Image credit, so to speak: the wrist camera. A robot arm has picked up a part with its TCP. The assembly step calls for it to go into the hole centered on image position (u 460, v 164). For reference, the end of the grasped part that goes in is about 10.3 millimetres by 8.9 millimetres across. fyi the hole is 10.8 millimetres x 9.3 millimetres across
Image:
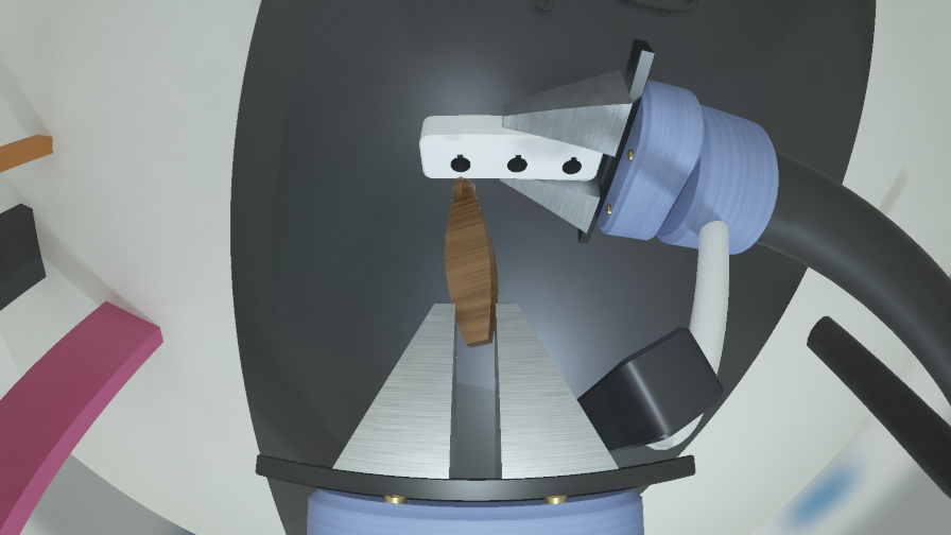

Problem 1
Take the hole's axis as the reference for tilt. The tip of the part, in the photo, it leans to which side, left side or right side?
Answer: left

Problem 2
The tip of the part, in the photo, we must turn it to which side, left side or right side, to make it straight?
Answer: right

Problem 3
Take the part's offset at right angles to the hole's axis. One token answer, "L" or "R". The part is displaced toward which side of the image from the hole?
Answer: R

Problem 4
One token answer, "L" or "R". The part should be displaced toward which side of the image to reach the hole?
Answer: L

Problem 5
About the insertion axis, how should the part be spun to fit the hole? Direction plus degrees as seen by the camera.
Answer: CW 20°

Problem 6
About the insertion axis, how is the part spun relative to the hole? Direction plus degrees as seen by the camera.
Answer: CCW 20°

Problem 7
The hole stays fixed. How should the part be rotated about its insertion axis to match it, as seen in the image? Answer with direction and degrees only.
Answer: clockwise 20 degrees

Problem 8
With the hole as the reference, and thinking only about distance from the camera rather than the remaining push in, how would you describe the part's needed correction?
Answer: Further from the camera
